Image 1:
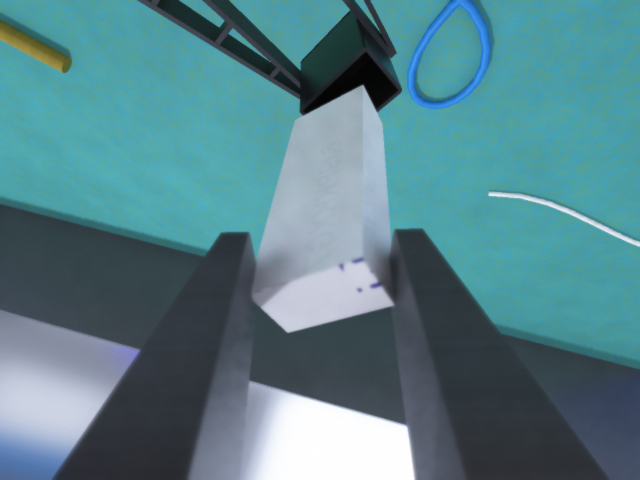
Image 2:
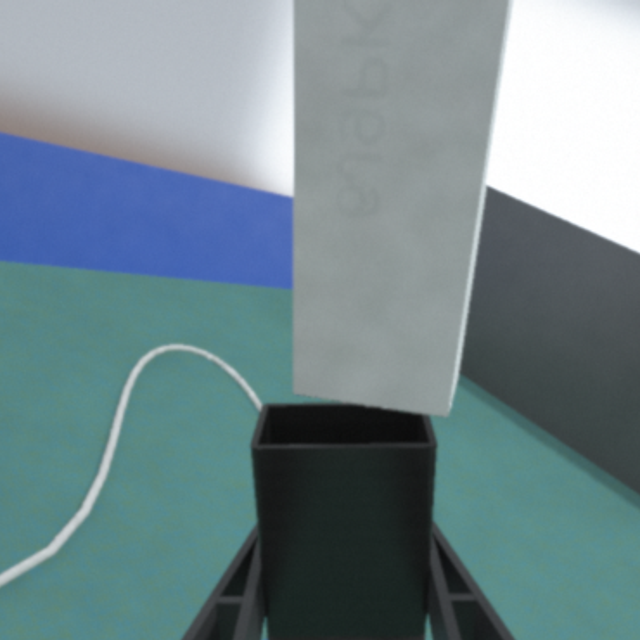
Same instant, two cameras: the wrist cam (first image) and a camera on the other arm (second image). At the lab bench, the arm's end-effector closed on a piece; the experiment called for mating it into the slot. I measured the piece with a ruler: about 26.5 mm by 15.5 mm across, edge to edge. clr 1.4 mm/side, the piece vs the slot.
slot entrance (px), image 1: [350, 100]
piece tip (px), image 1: [338, 121]
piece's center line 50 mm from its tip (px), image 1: [329, 213]
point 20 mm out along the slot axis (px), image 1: [355, 130]
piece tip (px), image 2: [377, 386]
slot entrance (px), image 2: [343, 423]
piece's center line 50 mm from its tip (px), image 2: [404, 50]
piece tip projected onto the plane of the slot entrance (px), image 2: [377, 422]
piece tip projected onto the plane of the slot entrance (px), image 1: [337, 112]
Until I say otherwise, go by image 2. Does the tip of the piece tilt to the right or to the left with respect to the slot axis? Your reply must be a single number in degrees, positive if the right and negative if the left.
-3.3
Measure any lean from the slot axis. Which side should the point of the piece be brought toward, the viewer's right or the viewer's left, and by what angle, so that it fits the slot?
The viewer's right, 3.3°
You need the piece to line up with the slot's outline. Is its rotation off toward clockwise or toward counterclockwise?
It's off toward clockwise.
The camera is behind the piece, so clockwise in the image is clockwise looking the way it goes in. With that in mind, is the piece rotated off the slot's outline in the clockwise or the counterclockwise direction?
It's rotated off in the clockwise direction.
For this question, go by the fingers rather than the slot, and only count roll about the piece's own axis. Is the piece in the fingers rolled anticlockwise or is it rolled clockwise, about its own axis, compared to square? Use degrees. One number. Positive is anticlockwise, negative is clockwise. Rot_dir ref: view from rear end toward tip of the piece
29.2
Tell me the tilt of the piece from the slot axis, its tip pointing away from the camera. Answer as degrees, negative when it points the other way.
5.7
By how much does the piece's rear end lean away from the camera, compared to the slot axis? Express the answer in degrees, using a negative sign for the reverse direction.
-5.7
